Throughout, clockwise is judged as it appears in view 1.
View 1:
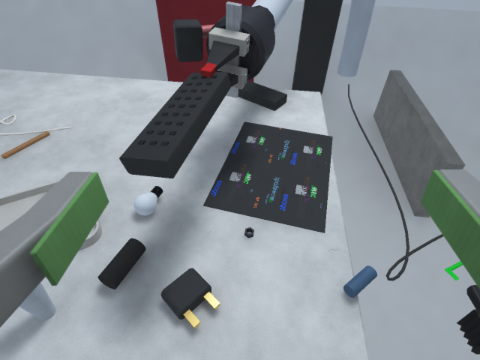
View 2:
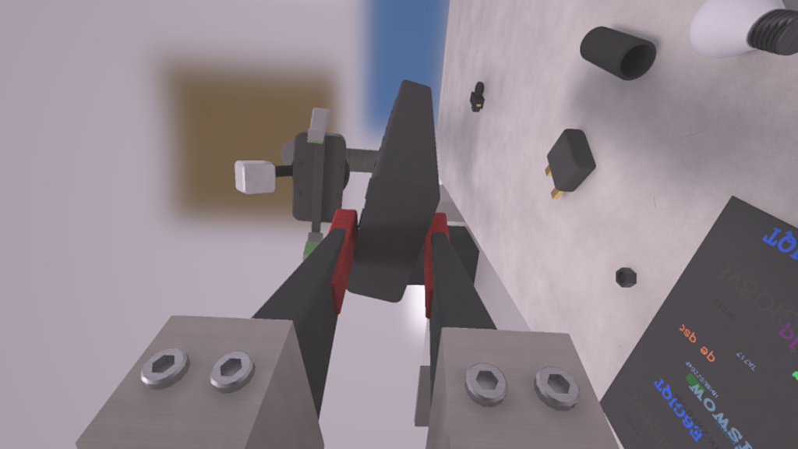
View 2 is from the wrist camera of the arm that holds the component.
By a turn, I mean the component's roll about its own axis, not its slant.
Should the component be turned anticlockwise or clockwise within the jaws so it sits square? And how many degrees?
Clockwise, 14 degrees
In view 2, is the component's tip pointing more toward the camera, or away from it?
Away
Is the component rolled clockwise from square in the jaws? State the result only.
No
